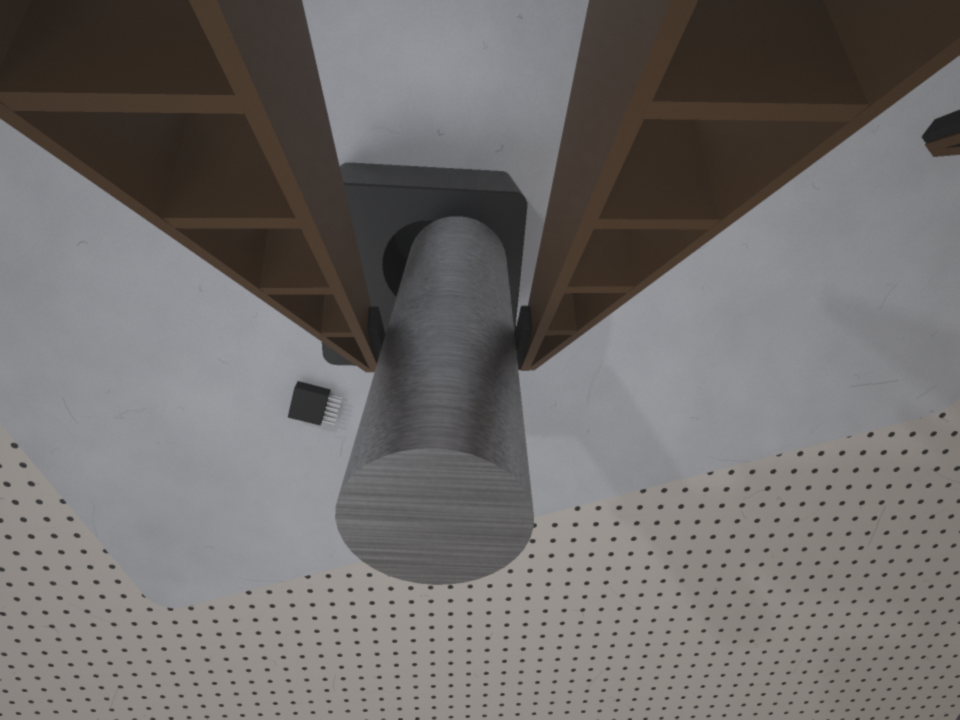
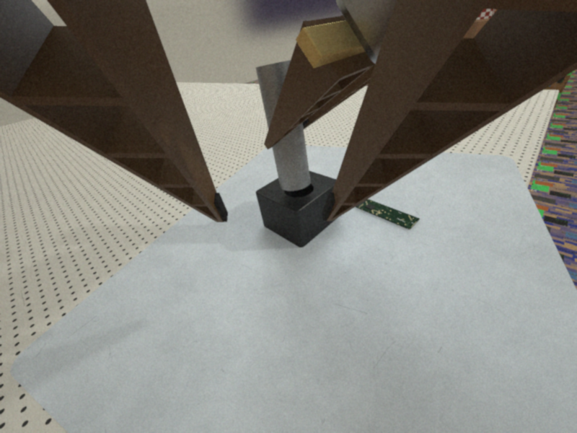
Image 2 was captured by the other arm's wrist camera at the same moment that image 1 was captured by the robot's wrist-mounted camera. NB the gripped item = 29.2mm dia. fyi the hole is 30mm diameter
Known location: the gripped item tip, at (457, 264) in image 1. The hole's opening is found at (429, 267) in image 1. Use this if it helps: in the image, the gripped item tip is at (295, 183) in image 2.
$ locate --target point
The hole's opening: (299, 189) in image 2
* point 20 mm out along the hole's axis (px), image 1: (427, 287)
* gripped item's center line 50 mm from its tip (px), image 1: (449, 352)
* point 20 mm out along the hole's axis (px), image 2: (296, 171)
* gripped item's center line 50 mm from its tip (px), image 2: (286, 129)
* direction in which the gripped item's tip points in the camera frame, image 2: [0.17, 0.84, 0.52]
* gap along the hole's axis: 12.2 mm
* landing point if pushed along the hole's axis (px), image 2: (296, 194)
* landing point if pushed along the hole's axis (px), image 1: (457, 253)
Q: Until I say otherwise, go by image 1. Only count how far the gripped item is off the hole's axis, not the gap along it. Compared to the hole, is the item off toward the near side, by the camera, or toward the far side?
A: Toward the near side, 5.0 mm.
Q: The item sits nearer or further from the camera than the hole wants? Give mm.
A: Nearer, 5.0 mm.
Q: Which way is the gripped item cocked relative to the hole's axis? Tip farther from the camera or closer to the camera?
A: closer
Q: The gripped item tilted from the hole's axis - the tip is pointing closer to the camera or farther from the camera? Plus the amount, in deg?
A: closer, 6°
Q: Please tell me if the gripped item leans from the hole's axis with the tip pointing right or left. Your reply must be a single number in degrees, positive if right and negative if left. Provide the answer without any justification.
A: 3
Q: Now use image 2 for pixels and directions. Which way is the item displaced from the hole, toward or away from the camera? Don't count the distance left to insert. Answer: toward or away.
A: toward
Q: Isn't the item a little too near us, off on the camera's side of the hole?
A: Yes
